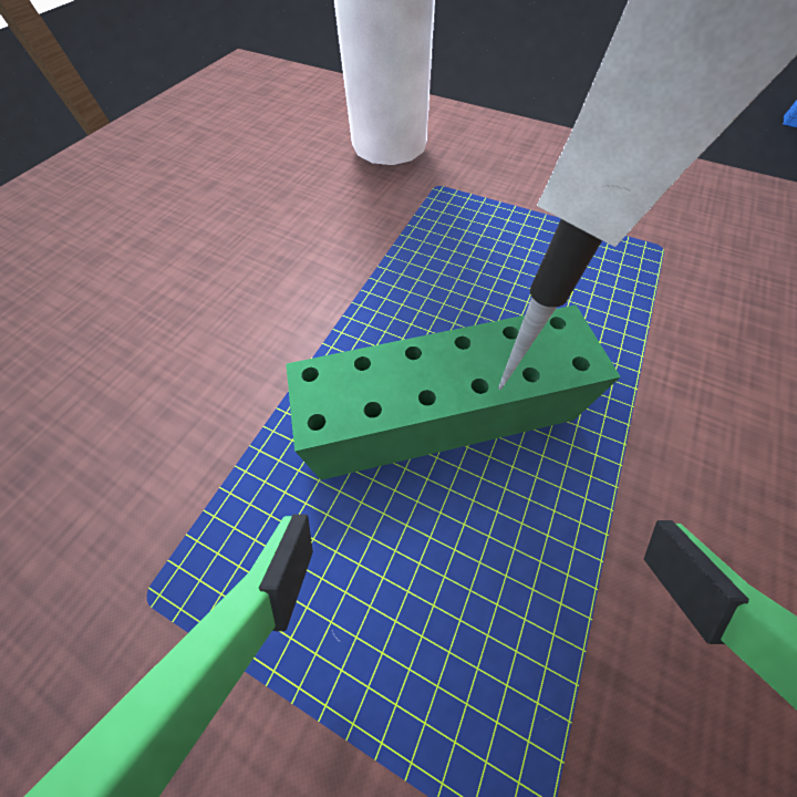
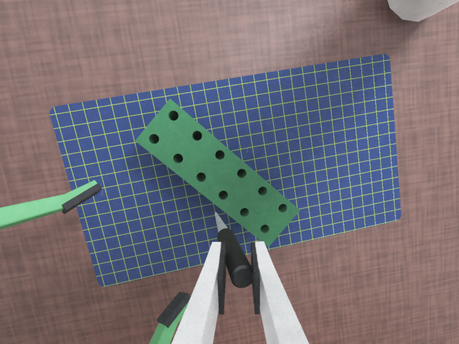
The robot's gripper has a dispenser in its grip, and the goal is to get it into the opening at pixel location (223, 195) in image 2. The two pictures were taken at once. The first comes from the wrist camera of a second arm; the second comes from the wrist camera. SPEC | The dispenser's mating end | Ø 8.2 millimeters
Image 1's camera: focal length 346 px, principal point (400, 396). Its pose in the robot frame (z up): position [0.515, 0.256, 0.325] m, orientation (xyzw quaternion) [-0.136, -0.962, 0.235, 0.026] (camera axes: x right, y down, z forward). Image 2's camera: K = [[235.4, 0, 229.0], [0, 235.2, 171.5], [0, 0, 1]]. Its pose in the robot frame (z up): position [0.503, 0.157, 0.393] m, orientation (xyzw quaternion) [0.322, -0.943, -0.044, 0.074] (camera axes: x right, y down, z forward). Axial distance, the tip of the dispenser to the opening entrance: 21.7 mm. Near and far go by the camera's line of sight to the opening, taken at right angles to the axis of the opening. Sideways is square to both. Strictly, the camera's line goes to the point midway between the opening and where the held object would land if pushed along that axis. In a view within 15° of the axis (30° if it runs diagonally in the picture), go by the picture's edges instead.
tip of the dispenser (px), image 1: (500, 387)
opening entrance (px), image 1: (479, 386)
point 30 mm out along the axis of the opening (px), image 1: (493, 351)
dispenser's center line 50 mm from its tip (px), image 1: (545, 299)
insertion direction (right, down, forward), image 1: [0.01, 0.46, 0.89]
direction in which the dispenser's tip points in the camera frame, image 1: [-0.03, 0.51, 0.86]
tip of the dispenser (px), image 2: (215, 212)
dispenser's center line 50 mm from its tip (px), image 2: (225, 235)
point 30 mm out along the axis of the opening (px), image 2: (226, 203)
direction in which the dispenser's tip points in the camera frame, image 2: [-0.18, -0.13, 0.97]
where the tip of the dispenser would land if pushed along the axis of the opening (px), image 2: (214, 205)
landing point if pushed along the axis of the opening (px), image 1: (489, 409)

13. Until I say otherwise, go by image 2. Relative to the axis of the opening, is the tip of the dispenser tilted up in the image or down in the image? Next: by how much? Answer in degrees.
0°

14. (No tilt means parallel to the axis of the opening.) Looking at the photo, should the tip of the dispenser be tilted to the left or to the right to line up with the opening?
To the right.

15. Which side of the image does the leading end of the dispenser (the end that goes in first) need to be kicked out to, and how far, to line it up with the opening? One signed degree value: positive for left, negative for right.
-4°

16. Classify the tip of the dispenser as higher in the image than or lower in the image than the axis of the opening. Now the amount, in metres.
lower, 0.0102 m

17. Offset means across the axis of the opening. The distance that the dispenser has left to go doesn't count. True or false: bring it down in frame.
False

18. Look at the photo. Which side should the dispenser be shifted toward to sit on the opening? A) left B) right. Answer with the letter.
B

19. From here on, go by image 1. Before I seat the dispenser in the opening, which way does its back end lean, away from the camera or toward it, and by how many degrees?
Away from the camera, by 4 degrees.

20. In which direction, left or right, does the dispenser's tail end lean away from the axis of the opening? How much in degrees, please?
right, 1°
